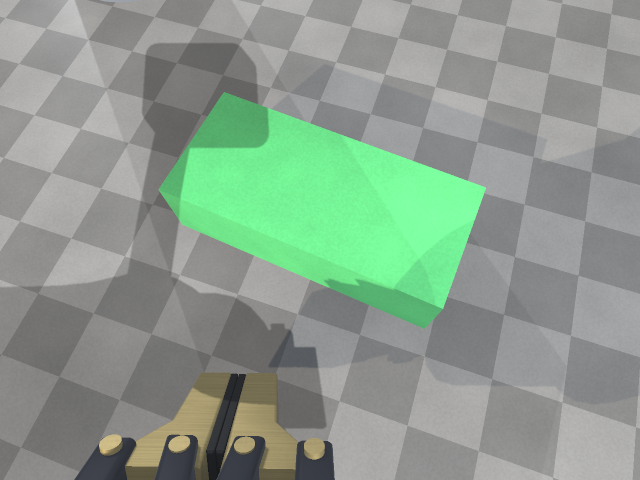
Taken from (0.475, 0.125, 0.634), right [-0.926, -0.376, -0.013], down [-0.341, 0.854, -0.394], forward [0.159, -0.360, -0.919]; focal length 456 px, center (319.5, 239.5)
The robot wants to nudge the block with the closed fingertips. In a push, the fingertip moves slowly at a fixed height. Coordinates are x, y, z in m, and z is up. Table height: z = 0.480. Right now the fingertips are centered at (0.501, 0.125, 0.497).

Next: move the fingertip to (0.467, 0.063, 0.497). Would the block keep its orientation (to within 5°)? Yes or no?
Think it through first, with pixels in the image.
The push goes from (240, 395) to (418, 250).
In the image, it goes mostly right.
The center of mass is at (321, 207). Projected to the push's height, it's at (321, 202).
The push's line passes below the center of mass.
Pushing right, below the center of mass, turns it counterclockwise.
Answer: No
